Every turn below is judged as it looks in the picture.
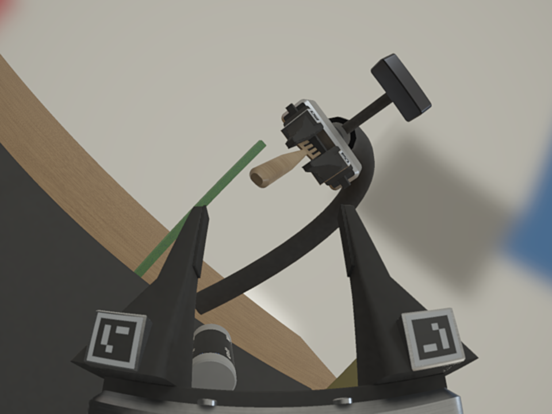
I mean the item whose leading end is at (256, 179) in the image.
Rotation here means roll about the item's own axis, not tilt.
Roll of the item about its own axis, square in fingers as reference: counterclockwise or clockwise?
counterclockwise

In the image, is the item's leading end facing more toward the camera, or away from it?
toward

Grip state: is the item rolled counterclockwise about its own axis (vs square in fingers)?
yes
